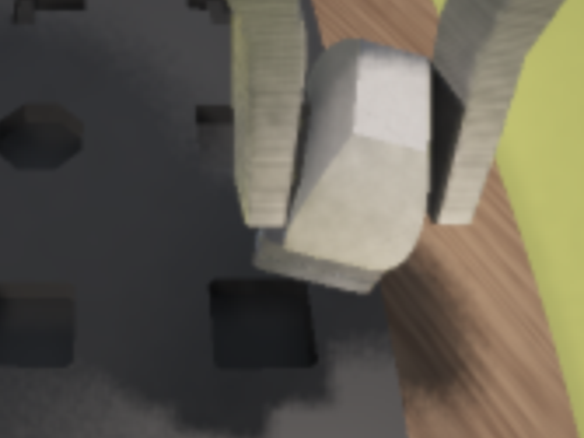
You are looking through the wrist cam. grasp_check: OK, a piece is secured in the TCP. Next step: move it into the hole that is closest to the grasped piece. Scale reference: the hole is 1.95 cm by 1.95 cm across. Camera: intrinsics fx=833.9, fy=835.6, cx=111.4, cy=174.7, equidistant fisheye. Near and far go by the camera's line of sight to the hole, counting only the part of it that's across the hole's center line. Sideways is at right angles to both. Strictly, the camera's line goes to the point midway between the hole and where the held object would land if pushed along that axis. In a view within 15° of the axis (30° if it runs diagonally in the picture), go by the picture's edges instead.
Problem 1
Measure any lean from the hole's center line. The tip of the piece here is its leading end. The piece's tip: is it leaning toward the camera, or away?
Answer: away
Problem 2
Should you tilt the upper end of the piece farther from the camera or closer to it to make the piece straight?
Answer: farther
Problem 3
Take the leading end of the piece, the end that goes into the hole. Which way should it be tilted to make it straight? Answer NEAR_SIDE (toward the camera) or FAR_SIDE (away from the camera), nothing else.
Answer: NEAR_SIDE
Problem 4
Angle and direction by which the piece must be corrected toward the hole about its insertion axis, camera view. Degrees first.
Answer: 13° counterclockwise
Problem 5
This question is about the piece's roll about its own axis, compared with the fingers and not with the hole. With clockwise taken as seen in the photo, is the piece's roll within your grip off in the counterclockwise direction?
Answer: No
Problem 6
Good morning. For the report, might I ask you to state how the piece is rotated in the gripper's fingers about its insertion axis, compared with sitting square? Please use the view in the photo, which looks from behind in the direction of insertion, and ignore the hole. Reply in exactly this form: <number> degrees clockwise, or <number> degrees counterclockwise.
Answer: 14 degrees clockwise
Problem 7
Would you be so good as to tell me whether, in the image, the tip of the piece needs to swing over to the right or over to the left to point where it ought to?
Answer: It needs to swing 6° over to the right.
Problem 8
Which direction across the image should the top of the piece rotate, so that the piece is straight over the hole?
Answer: Left
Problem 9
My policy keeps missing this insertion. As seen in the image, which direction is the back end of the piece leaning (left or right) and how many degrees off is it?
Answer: Right, 6 degrees
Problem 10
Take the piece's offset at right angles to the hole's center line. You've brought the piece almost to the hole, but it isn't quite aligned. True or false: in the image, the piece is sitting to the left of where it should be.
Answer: False
